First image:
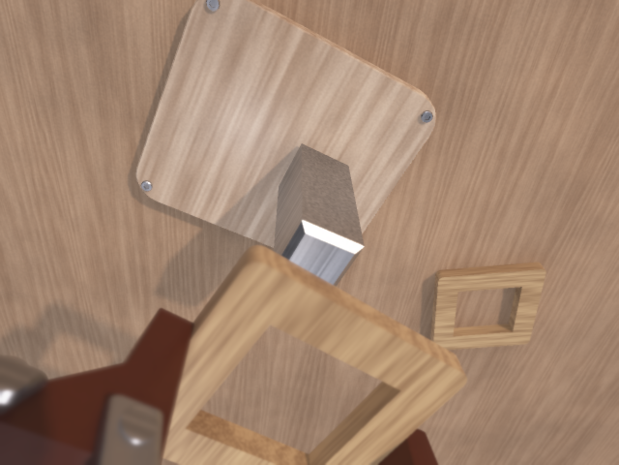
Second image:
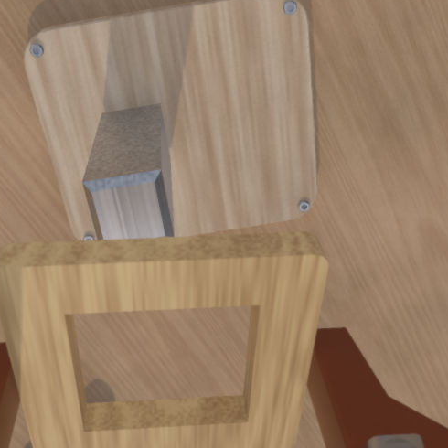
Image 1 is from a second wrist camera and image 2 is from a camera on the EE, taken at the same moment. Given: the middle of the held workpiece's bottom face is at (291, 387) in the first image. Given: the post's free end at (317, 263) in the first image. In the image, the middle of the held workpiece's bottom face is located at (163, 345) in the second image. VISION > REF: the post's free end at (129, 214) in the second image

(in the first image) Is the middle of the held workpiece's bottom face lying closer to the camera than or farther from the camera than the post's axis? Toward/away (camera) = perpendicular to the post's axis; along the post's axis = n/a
Closer

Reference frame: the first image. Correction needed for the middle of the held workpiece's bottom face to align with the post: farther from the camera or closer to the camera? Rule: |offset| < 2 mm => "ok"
Farther
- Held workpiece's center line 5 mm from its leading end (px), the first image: (292, 408)

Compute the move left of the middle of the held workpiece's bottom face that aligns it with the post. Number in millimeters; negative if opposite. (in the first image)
-6

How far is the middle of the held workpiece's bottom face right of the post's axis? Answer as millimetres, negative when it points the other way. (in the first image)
-6

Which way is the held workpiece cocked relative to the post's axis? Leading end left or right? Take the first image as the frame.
Left

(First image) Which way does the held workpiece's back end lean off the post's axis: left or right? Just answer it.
Right

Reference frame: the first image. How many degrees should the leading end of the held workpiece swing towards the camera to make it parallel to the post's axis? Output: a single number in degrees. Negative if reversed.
6

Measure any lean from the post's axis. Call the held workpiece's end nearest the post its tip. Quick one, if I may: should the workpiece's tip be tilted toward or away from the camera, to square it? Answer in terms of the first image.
Toward
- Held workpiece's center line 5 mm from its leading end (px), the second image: (164, 371)
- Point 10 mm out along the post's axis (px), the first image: (318, 287)
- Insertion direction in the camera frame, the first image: [-0.02, -0.56, 0.83]
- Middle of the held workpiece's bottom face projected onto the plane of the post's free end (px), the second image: (162, 213)
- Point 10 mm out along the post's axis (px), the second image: (127, 237)

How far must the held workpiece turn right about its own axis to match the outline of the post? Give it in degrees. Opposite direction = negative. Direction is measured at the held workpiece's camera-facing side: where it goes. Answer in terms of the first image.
-9

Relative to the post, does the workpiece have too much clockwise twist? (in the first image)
Yes.
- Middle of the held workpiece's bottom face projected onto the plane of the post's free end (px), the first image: (294, 249)

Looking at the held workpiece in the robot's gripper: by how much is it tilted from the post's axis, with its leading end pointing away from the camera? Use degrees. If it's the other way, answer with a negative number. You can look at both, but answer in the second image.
-6

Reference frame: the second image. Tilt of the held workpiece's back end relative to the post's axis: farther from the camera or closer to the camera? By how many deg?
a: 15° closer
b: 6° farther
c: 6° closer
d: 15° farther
b
